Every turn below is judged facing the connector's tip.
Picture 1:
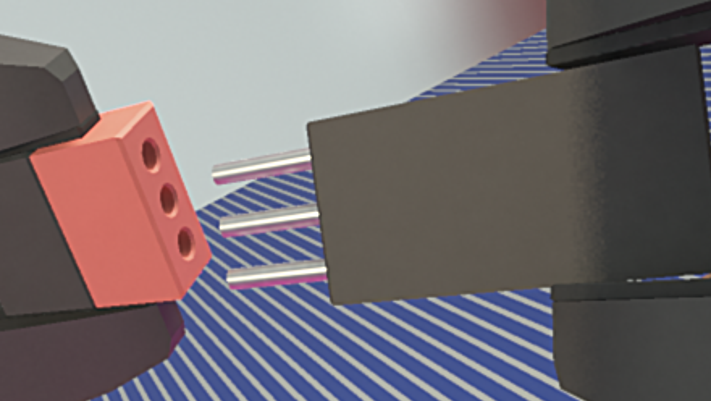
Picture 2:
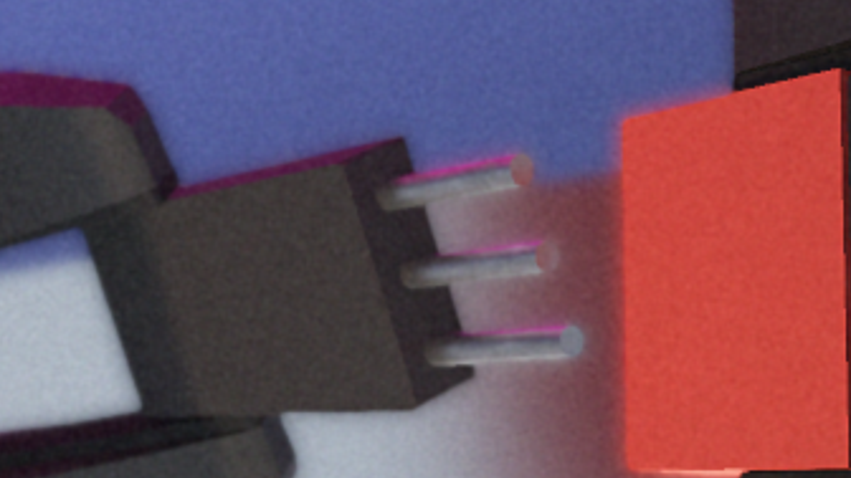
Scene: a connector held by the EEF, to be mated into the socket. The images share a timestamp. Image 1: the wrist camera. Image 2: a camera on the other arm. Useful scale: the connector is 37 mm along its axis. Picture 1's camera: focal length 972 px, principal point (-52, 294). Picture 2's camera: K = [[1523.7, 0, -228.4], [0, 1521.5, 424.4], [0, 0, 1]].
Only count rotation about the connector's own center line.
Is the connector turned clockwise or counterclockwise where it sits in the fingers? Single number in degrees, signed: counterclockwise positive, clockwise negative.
-10
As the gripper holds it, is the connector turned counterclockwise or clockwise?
Clockwise
